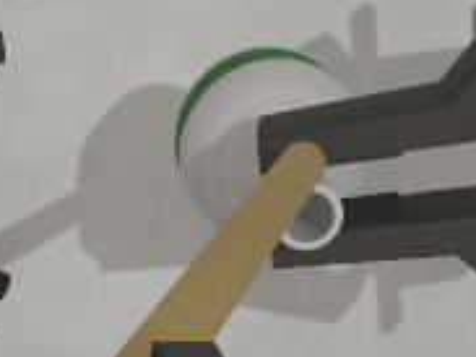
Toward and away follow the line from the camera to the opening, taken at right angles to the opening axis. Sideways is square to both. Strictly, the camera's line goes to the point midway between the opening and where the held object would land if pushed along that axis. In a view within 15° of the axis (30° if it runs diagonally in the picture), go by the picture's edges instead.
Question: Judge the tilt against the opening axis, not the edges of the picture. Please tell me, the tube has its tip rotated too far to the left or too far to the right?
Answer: Too far to the right.
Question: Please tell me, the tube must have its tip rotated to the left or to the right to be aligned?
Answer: To the left.
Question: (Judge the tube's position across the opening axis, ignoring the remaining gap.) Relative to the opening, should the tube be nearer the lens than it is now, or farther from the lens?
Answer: Farther
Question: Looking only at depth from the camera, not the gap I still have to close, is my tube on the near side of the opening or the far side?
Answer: It's on the near side.
